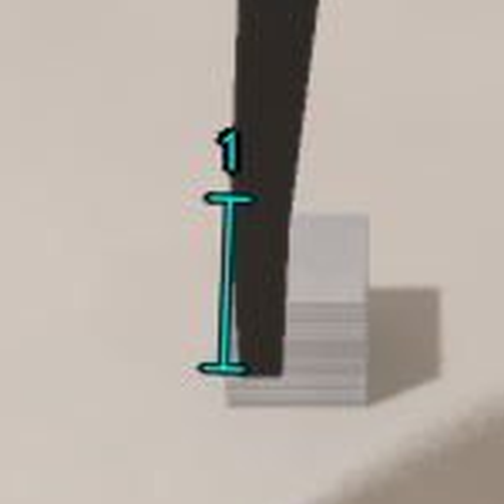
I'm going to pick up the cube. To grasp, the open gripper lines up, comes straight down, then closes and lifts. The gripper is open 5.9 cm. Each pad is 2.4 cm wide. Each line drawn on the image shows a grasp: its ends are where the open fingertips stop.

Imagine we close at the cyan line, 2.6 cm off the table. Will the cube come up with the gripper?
Yes
